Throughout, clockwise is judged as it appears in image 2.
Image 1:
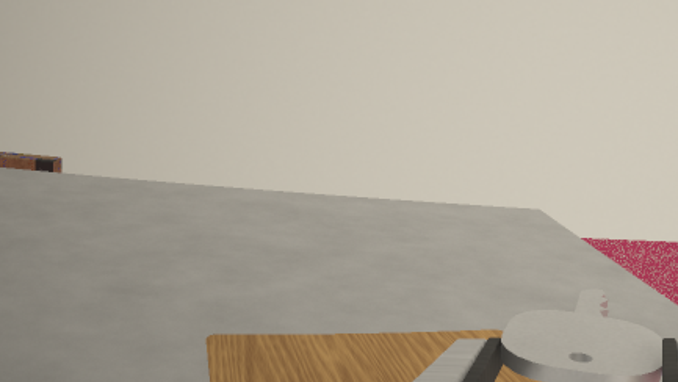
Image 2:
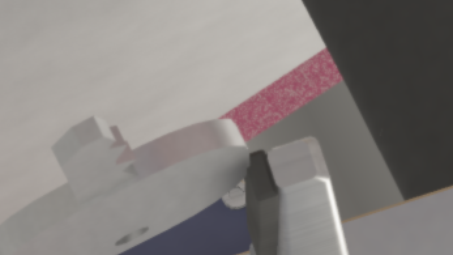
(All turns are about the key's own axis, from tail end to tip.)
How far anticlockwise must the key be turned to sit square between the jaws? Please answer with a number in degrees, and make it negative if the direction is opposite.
-9
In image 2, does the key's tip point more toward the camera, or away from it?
toward
